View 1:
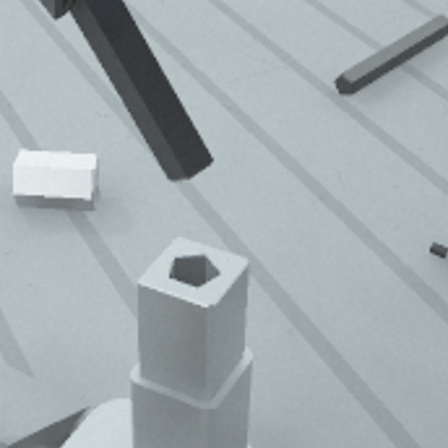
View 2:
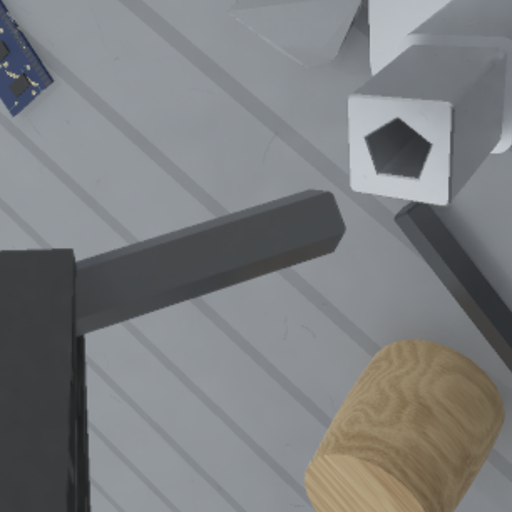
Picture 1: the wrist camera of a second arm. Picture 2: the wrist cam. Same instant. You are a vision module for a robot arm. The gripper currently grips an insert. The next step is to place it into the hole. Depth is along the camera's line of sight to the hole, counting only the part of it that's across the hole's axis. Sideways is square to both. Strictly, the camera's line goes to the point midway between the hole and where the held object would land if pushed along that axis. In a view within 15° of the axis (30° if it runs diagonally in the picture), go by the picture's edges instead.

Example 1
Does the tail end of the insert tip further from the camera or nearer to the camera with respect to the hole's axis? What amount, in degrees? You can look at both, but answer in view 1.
Further, 16.6°

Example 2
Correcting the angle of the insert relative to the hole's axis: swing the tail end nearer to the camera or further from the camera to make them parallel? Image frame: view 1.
Nearer

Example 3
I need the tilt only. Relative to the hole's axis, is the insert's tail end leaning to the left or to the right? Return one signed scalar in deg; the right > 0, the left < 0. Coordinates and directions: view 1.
-30.1

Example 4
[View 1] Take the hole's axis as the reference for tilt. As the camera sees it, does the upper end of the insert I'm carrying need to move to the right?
Yes

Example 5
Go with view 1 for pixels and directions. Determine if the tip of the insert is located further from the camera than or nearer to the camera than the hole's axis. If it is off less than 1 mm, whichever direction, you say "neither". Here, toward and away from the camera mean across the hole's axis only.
neither

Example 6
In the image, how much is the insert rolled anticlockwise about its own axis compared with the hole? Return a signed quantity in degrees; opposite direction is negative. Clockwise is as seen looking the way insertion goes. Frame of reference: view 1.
-16.5

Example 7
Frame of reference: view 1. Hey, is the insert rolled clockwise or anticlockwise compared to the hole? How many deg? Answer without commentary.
Clockwise, 16.5°
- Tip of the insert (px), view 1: (194, 170)
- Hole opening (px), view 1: (193, 269)
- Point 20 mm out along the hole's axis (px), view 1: (195, 189)
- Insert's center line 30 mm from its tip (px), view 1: (116, 35)
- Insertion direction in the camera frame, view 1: [0.03, 0.81, 0.59]
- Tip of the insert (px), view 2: (330, 216)
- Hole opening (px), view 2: (397, 151)
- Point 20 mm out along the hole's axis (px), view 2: (344, 204)
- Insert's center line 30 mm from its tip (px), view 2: (138, 277)
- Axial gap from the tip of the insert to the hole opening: 24 mm
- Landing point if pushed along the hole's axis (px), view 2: (396, 150)
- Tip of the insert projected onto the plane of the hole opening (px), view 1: (192, 269)

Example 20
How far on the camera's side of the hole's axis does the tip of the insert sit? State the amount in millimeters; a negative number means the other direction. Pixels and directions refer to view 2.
0
